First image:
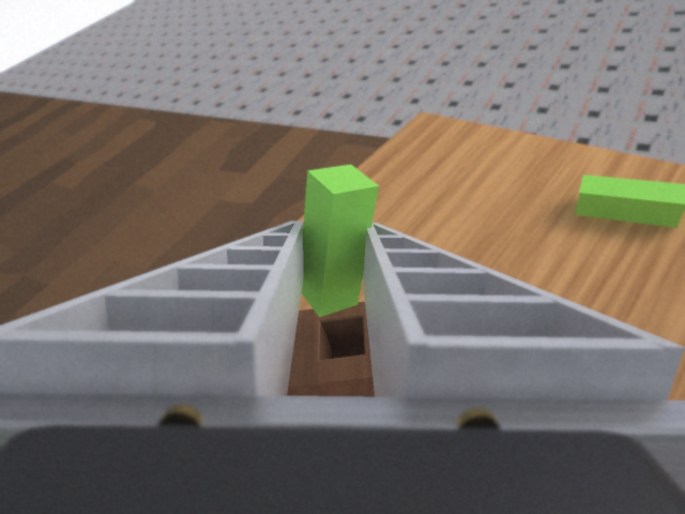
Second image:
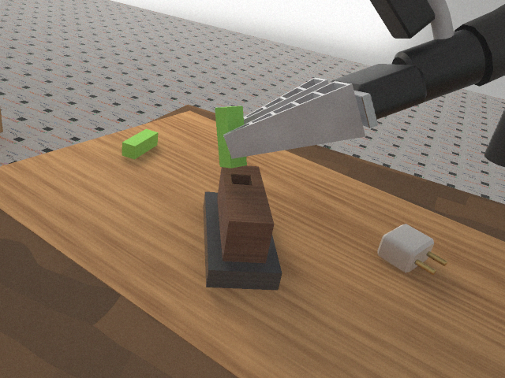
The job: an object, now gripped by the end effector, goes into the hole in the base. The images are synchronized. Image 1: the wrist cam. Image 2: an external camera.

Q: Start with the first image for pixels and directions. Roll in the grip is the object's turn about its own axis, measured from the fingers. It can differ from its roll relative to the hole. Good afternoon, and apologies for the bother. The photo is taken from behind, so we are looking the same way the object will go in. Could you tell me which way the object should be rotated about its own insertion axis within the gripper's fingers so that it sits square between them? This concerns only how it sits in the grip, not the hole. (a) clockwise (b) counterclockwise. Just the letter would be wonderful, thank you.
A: a
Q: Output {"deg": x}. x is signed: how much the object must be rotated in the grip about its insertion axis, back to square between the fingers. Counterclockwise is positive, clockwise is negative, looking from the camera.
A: {"deg": -31}
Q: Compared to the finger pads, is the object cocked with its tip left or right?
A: left
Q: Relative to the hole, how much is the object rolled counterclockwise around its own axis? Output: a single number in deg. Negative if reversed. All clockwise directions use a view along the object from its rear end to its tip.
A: +32
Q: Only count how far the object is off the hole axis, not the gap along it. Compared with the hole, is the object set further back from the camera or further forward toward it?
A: Further back
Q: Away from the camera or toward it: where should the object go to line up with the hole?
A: Toward it
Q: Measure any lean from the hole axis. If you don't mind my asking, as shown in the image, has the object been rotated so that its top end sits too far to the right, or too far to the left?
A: Its top end sits 21° too far to the right.
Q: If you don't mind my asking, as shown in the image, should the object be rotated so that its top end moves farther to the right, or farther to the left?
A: Its top end should move 21° farther to the left.
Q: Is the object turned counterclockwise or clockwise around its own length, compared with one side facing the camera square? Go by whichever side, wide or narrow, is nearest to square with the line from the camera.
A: counterclockwise
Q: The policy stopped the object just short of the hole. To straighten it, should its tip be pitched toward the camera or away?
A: Its tip should be pitched away from the camera.
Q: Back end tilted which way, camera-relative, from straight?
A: Away from the camera.
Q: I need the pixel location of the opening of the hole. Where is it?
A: [341, 337]
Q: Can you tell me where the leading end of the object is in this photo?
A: [327, 297]
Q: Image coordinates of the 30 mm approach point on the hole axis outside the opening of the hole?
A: [318, 278]
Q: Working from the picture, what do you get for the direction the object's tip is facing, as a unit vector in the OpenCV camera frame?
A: [-0.11, 0.81, 0.57]
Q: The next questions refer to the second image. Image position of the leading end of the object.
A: [233, 166]
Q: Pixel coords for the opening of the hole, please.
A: [241, 179]
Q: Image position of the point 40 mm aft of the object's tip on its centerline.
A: [229, 110]
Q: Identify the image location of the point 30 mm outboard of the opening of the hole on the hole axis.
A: [247, 143]
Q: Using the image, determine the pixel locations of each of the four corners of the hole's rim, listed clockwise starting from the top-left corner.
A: [231, 173], [250, 175], [252, 185], [232, 183]
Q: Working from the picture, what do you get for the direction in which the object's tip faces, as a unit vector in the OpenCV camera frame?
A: [0.07, 0.98, 0.20]
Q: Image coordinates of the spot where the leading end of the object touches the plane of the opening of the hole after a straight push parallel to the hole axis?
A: [231, 179]
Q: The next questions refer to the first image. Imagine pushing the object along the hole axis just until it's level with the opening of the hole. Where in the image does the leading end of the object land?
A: [335, 318]
